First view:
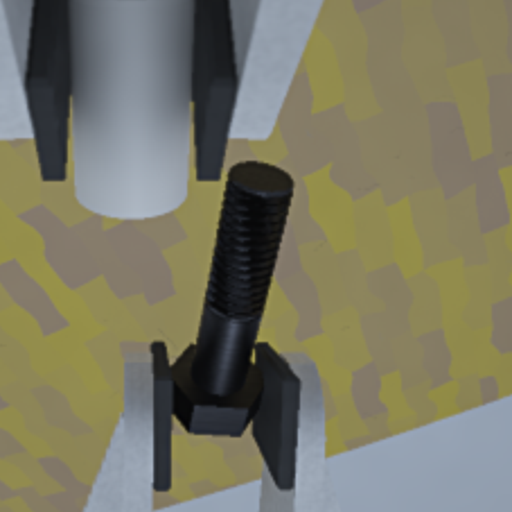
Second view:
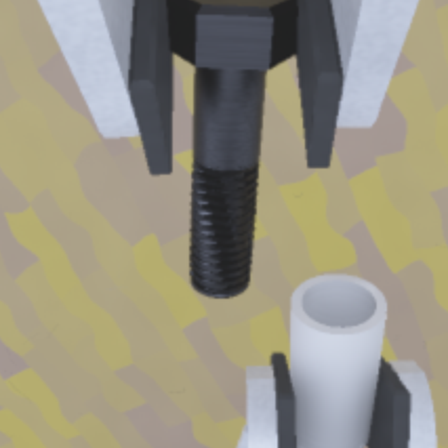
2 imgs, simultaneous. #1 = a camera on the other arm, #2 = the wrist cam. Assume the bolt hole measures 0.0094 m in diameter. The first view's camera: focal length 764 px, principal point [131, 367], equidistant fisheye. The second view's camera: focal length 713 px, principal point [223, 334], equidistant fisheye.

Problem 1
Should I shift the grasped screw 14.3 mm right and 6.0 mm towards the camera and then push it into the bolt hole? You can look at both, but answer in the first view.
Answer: No. That move goes the wrong way. Swing the grasped screw's rear end 5° right, pivoting on its tip. Move the grasped screw 14.3 mm left and 6.0 mm towards the camera. Then slide it straight in.
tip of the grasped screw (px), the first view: [261, 176]
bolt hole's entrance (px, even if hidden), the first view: [131, 189]
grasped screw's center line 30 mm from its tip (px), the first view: [219, 370]
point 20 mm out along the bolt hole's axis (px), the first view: [131, 334]
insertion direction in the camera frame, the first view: [0.00, -0.74, -0.67]
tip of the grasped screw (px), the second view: [219, 281]
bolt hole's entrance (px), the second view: [339, 302]
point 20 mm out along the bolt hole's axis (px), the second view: [347, 158]
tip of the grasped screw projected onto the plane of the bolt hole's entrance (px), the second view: [219, 284]
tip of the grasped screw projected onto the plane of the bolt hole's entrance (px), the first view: [262, 172]
